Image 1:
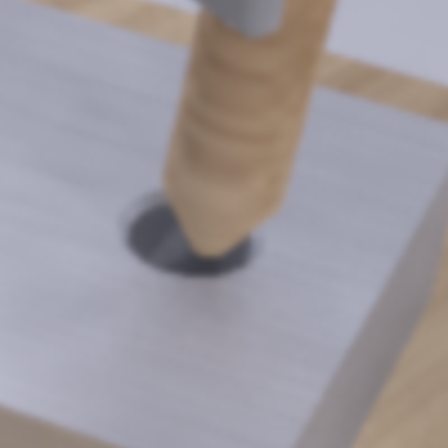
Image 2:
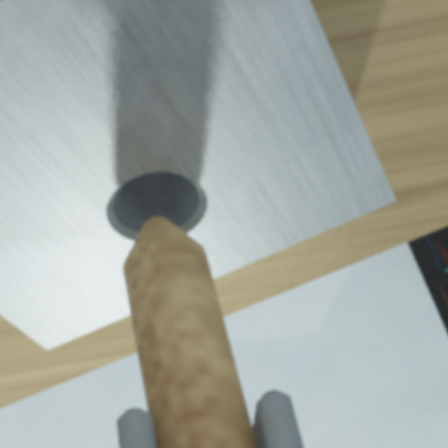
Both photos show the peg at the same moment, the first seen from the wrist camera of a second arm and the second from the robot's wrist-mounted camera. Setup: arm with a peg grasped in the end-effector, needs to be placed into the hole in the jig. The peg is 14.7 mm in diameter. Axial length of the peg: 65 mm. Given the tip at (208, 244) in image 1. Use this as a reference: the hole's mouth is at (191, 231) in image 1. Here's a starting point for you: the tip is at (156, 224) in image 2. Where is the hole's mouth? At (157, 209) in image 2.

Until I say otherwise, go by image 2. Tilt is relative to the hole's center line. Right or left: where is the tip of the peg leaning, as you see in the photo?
left

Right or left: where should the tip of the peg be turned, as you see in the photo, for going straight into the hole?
right

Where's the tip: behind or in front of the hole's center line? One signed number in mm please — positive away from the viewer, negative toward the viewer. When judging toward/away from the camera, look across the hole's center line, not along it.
3

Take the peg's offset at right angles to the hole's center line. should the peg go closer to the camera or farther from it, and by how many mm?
closer to the camera, 3 mm

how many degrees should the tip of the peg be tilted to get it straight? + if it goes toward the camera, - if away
-4°

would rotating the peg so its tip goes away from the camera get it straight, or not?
yes
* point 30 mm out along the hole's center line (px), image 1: (220, 19)
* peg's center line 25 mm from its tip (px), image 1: (251, 72)
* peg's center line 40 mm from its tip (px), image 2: (201, 431)
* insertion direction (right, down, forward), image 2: [-0.14, -0.76, 0.64]
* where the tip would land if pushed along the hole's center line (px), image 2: (155, 222)
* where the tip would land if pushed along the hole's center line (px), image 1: (208, 247)

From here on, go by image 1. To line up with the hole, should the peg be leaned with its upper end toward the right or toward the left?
Its upper end should be leaned toward the left.

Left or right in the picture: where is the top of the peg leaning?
Right

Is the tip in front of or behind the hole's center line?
in front

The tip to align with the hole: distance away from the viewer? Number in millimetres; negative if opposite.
3
